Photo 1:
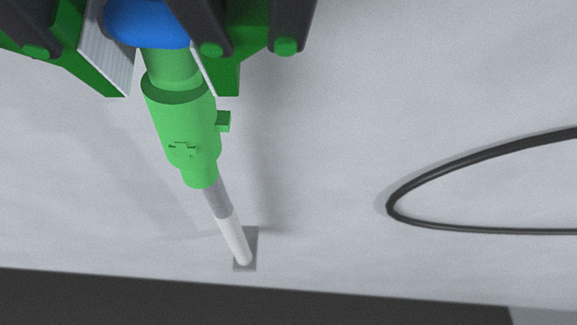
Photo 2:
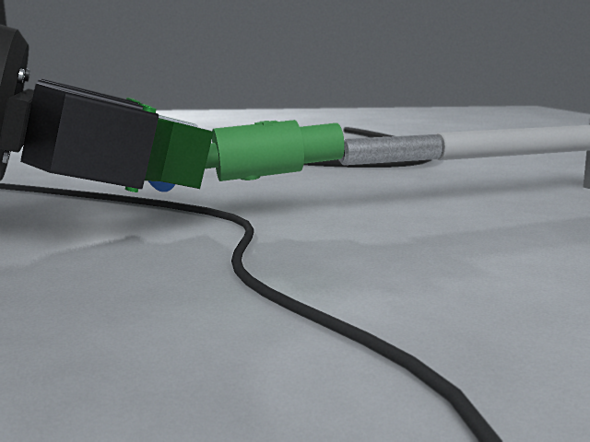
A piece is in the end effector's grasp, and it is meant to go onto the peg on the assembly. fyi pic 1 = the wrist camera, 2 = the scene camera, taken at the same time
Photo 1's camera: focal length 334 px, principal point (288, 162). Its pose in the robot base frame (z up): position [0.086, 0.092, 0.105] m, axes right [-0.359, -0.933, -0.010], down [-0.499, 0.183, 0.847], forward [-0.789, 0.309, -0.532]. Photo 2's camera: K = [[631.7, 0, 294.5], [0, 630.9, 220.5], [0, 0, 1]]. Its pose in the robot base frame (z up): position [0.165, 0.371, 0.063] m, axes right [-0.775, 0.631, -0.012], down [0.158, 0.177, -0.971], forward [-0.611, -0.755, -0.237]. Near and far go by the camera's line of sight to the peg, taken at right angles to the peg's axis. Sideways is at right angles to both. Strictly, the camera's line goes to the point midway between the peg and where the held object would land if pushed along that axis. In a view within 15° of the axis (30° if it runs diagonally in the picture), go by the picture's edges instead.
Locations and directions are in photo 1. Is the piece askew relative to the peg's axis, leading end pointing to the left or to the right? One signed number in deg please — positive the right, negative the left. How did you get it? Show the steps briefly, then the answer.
Leading end at (200, 174)
50 mm back along its center line: (178, 86)
If it were straight, that would be at (161, 93)
The difference has a component of 18.3 px to the right
At about 3.27 px/mm, that's 18.3 / 3.27 = 5.6 mm
Its rear end leans asin(5.6 / 50) = 6° that way, so its leading end points to the left
Answer: -6
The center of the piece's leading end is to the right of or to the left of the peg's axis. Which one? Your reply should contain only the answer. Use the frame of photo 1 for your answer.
Left
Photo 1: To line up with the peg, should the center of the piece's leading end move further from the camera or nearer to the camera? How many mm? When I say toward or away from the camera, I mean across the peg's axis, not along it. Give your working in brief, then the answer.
Photo 1: leading end at (200, 174), peg at (203, 165)
Photo 2: leading end at (338, 140), peg at (340, 152)
Let g be the gap along the axis, d the offset away from photo 1's camera, and s the offset to the right in photo 1
s ≈ -2.5 mm
In photo 1 it looks -2.9 mm out along the axis: 0.57 g + 0.82 d + 0.01 s = -2.9
In photo 2 it looks 0.6 mm out along the axis: 0.92 g - 0.14 d + 0.37 s = 0.6
Solving: g = 1.0 mm, d = -4.2 mm
Answer: Further, 4.2 mm
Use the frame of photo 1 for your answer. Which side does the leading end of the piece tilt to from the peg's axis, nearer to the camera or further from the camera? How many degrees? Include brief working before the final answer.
If it were straight, the piece would be seen about 34° from end-on
It's seen about 35° from end-on
Its rear end leans 35 - 34 = 1° further from the camera, so its leading end points nearer to the camera
Answer: Nearer, 1 degree
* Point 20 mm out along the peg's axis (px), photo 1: (191, 139)
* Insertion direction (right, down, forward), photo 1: [0.02, 0.53, 0.85]
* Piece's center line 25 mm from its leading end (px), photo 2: (281, 147)
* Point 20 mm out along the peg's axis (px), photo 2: (296, 154)
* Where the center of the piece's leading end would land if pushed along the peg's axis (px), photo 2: (341, 140)
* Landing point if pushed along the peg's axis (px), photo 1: (201, 175)
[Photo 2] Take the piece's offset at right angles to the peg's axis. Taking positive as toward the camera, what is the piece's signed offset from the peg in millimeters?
+0.8 mm
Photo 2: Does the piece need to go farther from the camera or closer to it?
Farther from the camera, by 0.8 mm.
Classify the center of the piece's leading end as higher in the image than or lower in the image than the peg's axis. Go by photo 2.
Higher
